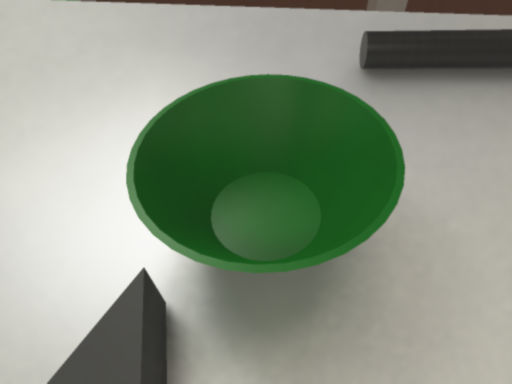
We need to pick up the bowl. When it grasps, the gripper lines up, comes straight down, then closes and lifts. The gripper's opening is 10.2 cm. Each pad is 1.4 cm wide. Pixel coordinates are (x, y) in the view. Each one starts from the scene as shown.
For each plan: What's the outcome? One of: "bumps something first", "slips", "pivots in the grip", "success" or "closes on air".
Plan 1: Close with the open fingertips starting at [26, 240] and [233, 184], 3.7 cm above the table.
pivots in the grip
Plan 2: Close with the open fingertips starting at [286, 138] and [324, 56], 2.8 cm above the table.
pivots in the grip
